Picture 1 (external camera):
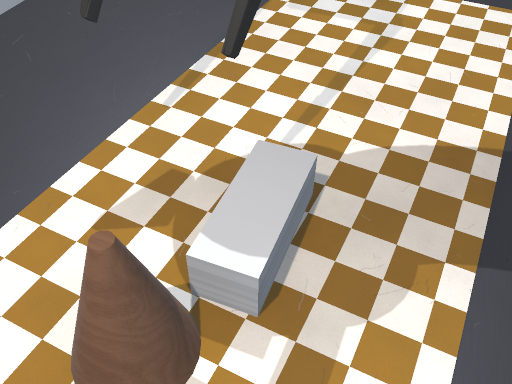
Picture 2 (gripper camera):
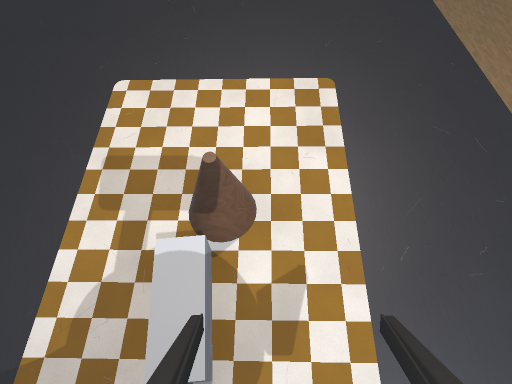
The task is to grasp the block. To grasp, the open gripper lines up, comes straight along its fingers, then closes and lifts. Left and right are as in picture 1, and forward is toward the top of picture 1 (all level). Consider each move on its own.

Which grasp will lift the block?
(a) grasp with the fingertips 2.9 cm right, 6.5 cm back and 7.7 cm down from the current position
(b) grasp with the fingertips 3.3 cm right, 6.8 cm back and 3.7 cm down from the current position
(a)

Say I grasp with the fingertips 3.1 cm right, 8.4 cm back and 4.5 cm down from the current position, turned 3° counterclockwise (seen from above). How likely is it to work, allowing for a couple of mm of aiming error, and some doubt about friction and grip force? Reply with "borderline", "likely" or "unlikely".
unlikely

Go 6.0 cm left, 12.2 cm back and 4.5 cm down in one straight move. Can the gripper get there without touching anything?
No.

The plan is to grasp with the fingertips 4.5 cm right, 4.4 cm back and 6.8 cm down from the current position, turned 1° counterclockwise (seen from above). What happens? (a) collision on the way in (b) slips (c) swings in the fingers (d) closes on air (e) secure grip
e

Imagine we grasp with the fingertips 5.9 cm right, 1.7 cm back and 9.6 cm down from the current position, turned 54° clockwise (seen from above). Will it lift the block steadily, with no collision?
No.
